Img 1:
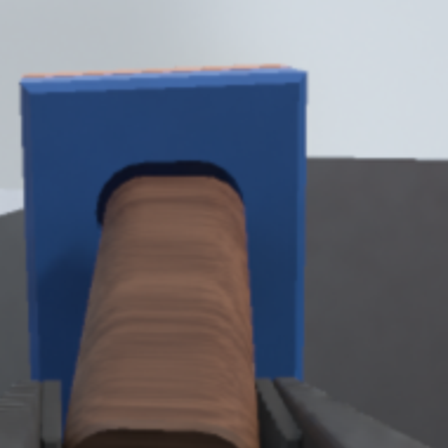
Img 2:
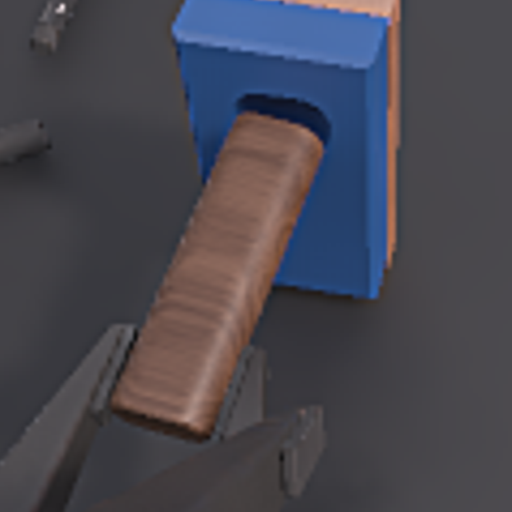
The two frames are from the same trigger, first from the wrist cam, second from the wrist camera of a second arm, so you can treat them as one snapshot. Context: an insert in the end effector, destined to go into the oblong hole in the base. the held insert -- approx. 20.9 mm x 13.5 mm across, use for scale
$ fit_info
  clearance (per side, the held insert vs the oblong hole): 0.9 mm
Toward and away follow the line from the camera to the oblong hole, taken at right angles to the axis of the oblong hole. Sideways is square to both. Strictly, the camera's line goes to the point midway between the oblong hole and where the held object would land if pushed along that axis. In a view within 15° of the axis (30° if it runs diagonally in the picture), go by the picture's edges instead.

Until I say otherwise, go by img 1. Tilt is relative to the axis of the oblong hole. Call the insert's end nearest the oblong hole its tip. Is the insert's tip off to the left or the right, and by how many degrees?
The right, 6°
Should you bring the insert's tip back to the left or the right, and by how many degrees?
The left, 6°
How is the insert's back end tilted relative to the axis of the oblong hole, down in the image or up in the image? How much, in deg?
down, 13 degrees
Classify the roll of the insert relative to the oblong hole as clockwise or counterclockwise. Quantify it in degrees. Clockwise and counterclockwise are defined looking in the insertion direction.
clockwise, 1 degree
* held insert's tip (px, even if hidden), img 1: (174, 216)
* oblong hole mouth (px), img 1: (169, 210)
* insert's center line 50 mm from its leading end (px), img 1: (164, 377)
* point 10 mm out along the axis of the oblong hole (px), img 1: (175, 220)
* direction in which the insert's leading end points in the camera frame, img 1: [0.14, -0.46, 0.88]
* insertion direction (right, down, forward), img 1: [0.04, -0.24, 0.97]
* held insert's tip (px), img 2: (280, 134)
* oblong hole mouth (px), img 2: (282, 123)
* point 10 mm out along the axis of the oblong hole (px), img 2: (270, 153)
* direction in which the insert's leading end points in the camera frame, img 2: [0.27, -0.89, 0.36]
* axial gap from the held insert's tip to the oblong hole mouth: 3 mm
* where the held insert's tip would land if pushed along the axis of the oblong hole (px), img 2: (284, 124)
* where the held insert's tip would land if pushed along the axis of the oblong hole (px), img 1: (172, 213)
